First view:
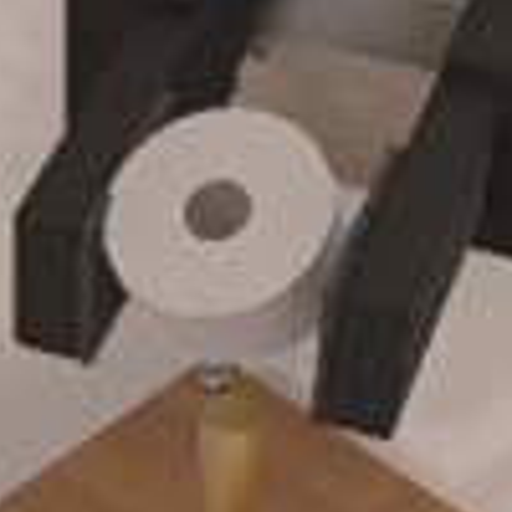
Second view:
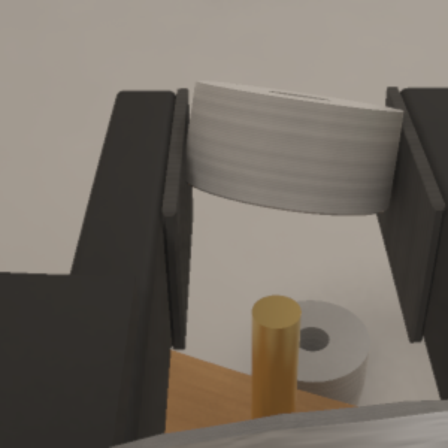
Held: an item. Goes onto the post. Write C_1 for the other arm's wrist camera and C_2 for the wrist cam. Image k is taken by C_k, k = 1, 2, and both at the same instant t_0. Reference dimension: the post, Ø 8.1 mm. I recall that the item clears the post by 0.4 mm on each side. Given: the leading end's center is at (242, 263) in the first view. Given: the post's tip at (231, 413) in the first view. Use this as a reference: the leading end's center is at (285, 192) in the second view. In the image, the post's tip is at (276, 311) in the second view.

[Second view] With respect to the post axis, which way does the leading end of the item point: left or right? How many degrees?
7° left

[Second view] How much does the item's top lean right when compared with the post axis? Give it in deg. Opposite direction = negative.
7

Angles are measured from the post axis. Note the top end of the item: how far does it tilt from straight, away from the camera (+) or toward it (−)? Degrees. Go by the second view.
26°

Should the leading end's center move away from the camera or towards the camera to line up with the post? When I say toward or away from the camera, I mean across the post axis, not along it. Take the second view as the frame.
Away
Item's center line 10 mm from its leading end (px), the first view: (224, 225)
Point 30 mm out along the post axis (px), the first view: (244, 243)
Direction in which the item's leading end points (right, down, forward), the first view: [0.23, 0.40, 0.88]
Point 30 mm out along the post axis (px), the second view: (280, 156)
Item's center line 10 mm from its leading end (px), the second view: (295, 123)
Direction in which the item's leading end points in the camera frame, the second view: [-0.15, 0.99, -0.02]
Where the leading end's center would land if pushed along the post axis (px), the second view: (280, 319)
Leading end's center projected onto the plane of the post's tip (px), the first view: (231, 403)
